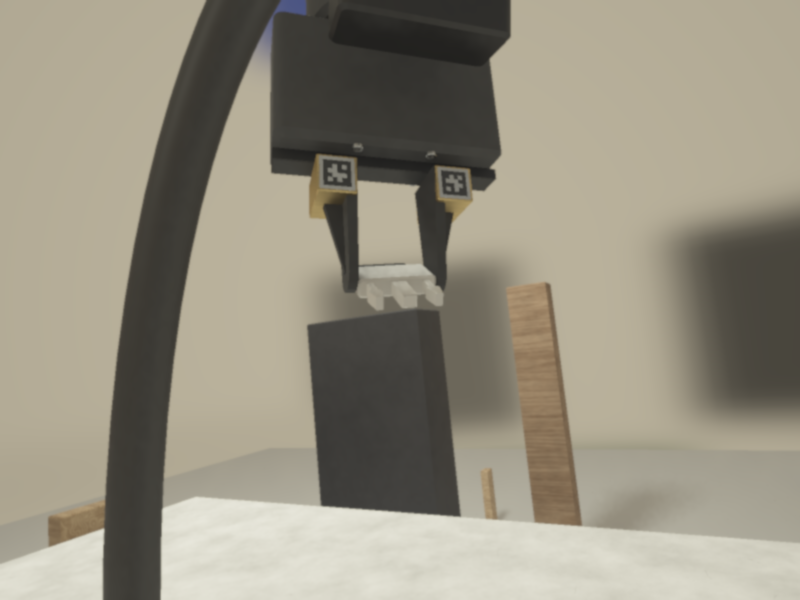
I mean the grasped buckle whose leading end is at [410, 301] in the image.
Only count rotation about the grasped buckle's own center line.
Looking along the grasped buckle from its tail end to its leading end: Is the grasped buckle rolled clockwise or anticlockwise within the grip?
clockwise
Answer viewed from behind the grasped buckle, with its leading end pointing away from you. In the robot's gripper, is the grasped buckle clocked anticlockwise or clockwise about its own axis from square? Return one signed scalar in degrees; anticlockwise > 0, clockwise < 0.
-4.8
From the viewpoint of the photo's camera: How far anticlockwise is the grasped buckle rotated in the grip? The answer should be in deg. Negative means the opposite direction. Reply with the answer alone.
4.8
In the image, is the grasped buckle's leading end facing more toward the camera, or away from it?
toward
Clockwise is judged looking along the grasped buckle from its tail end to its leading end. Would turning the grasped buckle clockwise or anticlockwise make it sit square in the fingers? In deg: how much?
anticlockwise, 4.8°
